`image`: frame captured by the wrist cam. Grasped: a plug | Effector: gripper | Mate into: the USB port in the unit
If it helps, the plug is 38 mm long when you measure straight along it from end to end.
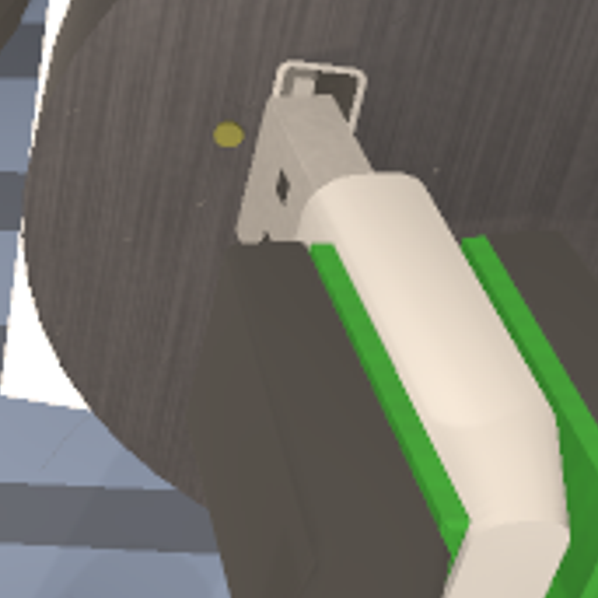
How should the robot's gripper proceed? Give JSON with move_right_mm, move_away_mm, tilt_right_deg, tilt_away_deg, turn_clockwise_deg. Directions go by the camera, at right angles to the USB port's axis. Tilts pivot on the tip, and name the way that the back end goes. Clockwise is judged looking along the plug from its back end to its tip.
{"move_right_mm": 1.5, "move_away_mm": 0.3, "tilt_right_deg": -18, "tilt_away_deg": -4, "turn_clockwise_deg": -1}

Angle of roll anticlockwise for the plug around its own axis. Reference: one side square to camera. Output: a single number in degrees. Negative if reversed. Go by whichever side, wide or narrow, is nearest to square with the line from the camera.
-30
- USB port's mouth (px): (305, 143)
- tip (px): (282, 163)
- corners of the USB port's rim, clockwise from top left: (286, 65), (360, 75), (324, 216), (254, 206)
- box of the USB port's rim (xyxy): [254, 65, 360, 216]
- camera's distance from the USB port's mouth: 13.9 cm
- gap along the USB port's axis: 0.003 m
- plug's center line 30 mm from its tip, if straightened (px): (271, 475)
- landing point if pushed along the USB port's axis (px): (282, 139)
